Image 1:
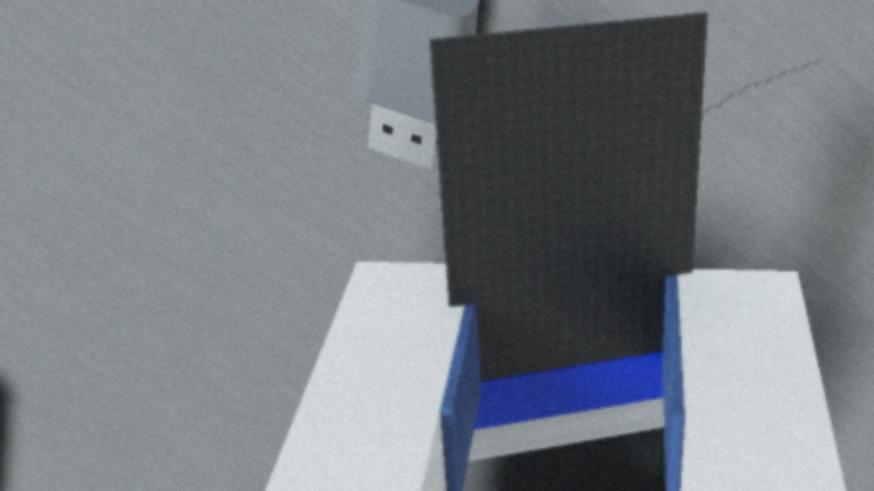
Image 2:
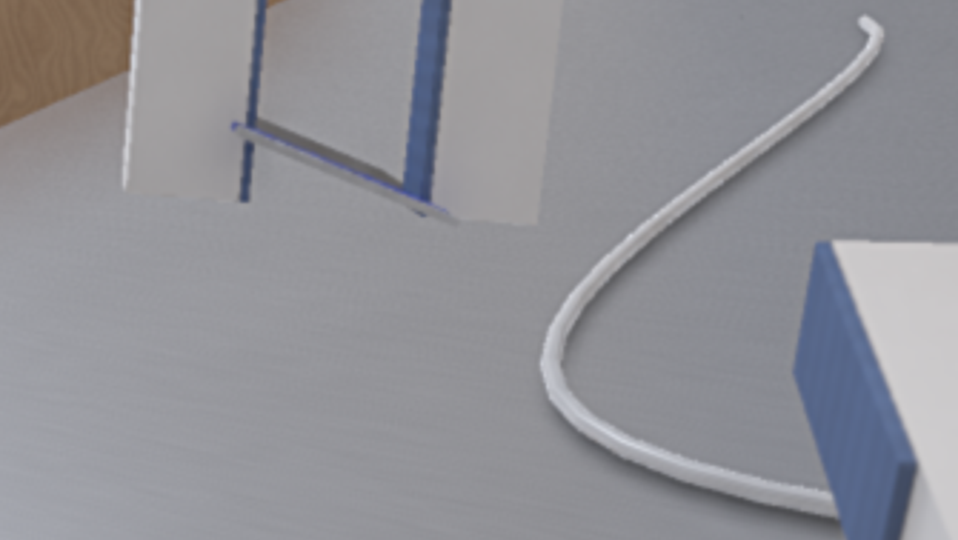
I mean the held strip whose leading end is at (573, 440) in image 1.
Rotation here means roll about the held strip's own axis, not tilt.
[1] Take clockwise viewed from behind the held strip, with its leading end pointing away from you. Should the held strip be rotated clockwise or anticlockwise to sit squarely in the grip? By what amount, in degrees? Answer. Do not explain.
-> 18° clockwise
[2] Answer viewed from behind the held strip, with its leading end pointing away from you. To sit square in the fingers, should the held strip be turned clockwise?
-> yes
